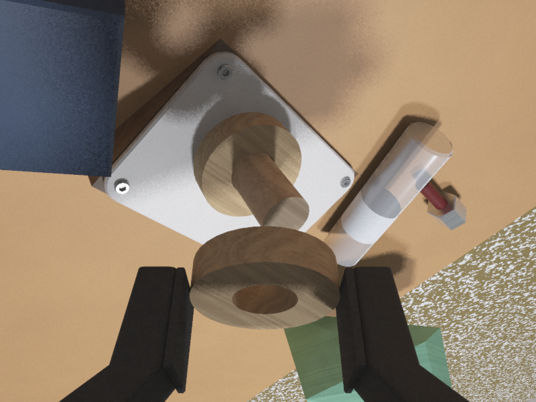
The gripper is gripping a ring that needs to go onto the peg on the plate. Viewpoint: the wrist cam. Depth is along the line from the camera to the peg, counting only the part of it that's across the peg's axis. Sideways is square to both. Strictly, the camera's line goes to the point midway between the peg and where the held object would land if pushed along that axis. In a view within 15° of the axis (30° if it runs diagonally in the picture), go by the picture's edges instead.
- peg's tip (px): (286, 218)
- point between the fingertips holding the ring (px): (264, 285)
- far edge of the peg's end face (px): (295, 232)
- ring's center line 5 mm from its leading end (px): (265, 285)
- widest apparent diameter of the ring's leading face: 142 px
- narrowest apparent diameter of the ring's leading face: 72 px
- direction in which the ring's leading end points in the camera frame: [0.00, -0.79, 0.62]
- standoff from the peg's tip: 16 mm
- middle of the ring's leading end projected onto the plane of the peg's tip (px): (239, 224)
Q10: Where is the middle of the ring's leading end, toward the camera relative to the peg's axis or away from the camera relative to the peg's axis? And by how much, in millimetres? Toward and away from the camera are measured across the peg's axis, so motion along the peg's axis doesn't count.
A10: toward, 8 mm
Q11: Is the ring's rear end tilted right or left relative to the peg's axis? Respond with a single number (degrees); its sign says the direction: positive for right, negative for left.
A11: -27
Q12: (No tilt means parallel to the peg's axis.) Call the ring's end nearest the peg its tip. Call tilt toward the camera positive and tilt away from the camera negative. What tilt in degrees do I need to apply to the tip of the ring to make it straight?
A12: -2°
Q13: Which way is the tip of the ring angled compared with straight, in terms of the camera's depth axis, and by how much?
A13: Toward the camera, 2°
